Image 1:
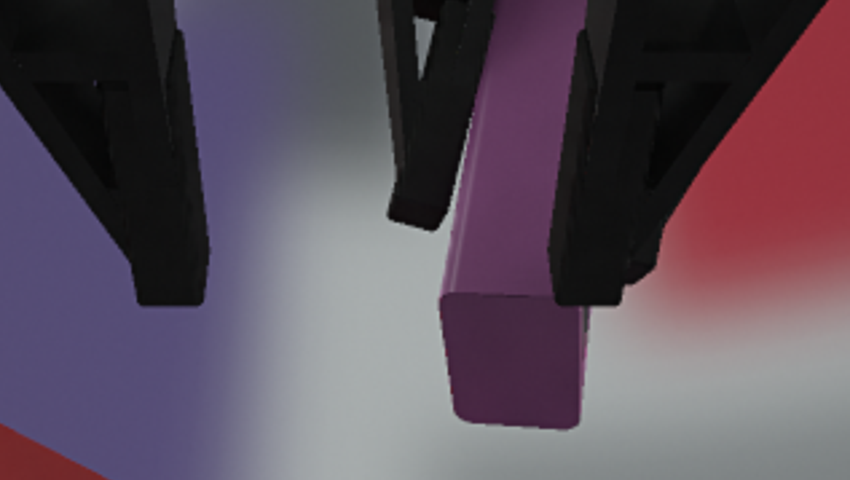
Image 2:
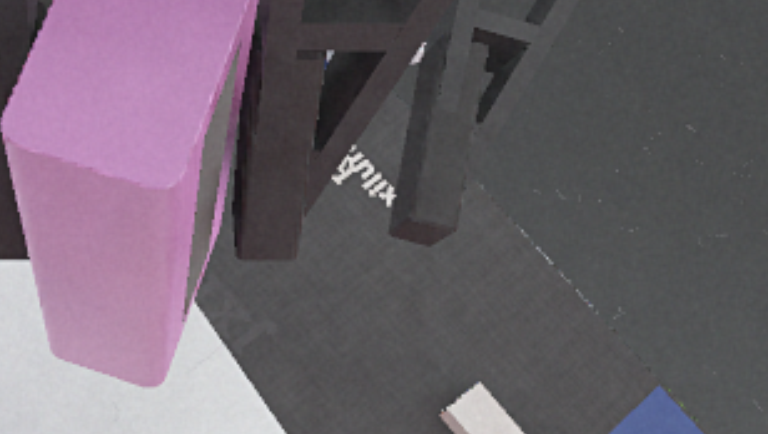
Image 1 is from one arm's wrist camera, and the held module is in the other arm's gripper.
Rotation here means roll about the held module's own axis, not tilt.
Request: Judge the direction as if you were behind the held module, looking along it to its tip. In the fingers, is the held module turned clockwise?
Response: yes
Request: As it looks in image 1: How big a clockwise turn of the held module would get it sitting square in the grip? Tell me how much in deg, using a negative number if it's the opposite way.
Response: +19
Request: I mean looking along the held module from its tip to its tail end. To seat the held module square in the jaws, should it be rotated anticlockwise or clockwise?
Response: clockwise
